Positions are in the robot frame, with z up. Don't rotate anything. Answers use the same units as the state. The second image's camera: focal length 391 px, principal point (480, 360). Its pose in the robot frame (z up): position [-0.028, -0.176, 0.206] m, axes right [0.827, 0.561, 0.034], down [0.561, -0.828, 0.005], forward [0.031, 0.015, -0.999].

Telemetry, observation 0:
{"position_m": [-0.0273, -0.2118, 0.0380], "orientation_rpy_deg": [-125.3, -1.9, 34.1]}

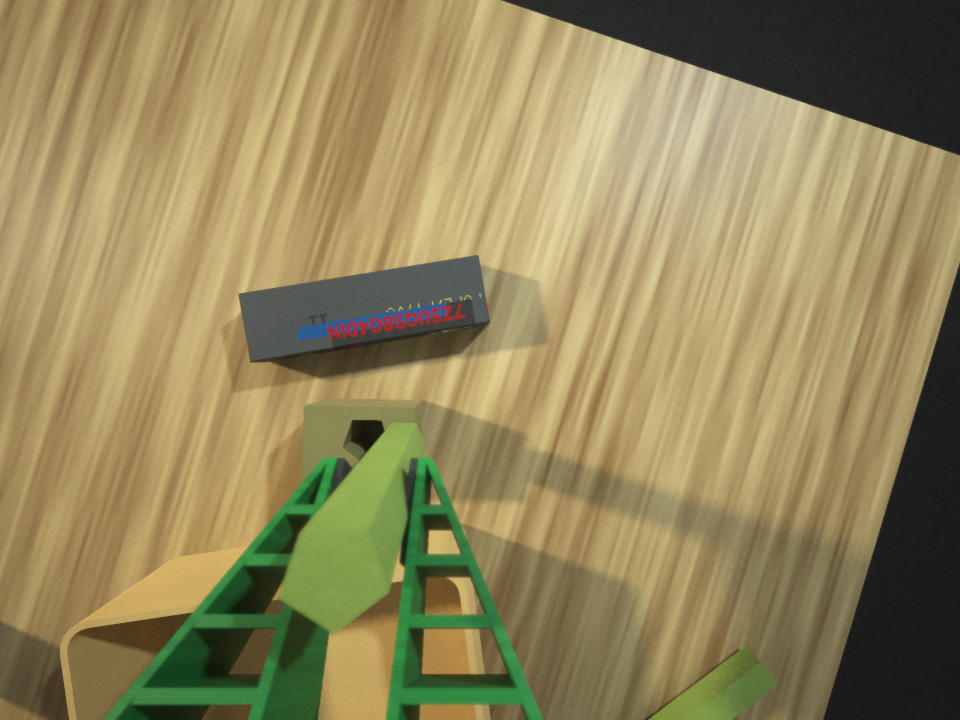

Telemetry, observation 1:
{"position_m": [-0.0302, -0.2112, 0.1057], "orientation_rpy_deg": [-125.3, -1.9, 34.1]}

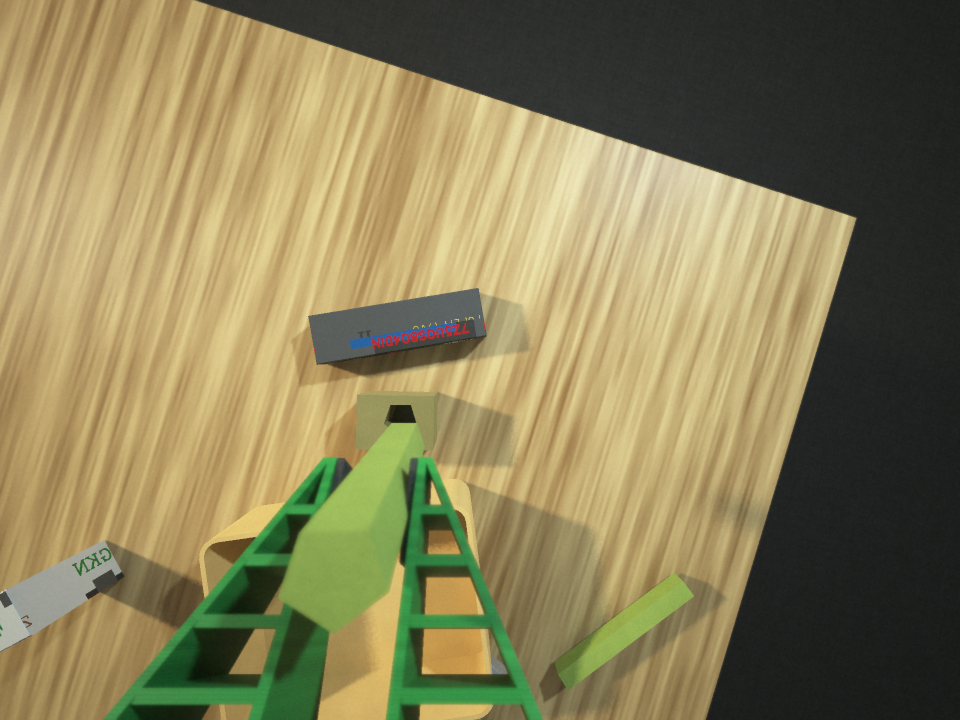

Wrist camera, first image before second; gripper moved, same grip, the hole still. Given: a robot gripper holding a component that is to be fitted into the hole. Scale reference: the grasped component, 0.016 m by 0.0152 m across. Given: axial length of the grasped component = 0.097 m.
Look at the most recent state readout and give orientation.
[-125.3, -1.9, 34.1]
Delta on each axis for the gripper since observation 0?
[-0.0029, 0.0006, 0.0677]
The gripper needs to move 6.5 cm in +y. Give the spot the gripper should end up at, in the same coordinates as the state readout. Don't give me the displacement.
[-0.0302, -0.1462, 0.1057]
